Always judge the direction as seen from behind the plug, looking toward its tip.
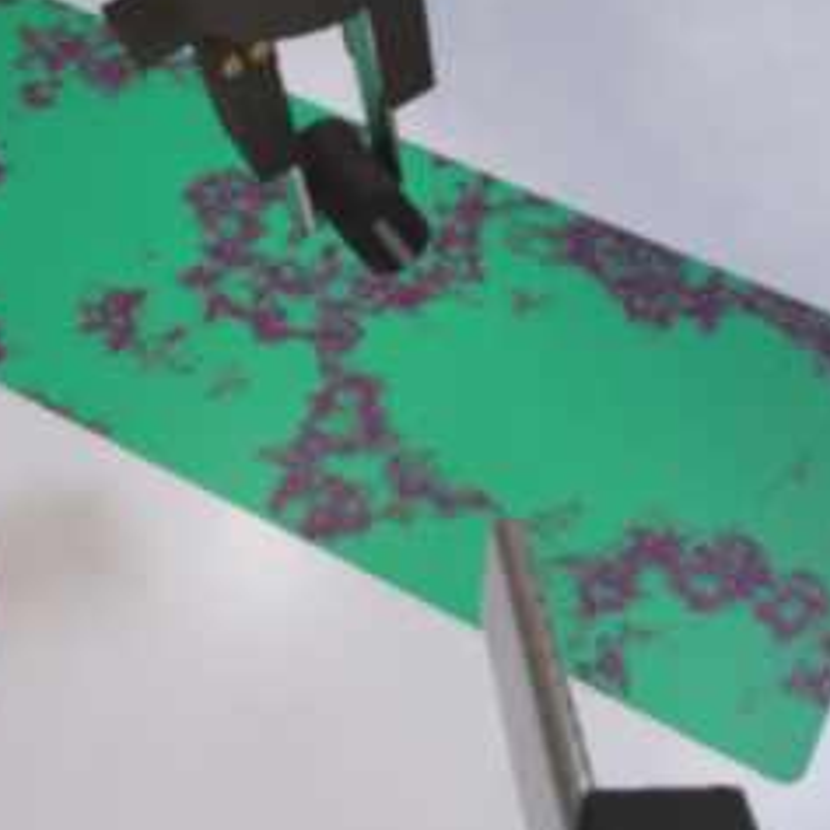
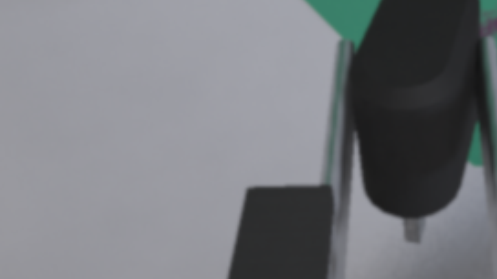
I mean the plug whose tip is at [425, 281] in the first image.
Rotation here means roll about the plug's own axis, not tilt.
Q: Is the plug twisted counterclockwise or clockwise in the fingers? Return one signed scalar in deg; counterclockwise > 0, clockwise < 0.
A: -14.6
